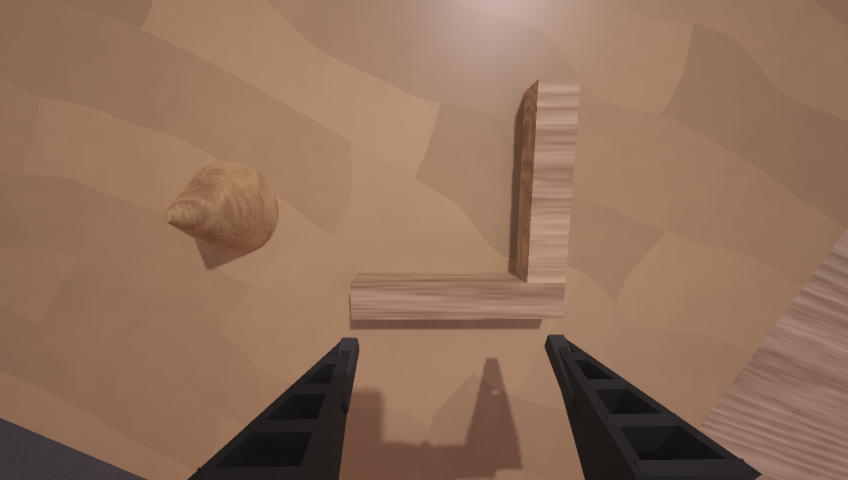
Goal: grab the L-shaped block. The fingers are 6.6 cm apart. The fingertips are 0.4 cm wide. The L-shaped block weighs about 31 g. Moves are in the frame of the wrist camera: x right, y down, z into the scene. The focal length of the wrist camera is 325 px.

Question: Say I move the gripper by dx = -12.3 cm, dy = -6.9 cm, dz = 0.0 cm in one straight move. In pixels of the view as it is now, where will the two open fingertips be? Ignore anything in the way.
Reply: (11, 149) and (198, 146)

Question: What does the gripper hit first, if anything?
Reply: Nothing

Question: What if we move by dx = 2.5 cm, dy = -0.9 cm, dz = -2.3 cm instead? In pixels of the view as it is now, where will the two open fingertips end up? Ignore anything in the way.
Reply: (431, 339) and (664, 335)

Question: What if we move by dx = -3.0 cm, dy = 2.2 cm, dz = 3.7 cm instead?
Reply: (311, 365) and (452, 363)

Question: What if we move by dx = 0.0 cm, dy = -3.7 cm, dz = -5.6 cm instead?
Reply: (297, 234) and (660, 229)

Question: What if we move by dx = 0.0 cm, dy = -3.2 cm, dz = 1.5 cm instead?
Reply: (366, 250) and (531, 248)

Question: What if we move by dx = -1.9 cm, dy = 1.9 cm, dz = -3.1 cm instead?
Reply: (259, 454) and (515, 450)

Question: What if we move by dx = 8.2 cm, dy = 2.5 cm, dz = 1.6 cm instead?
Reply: (569, 391) and (732, 389)
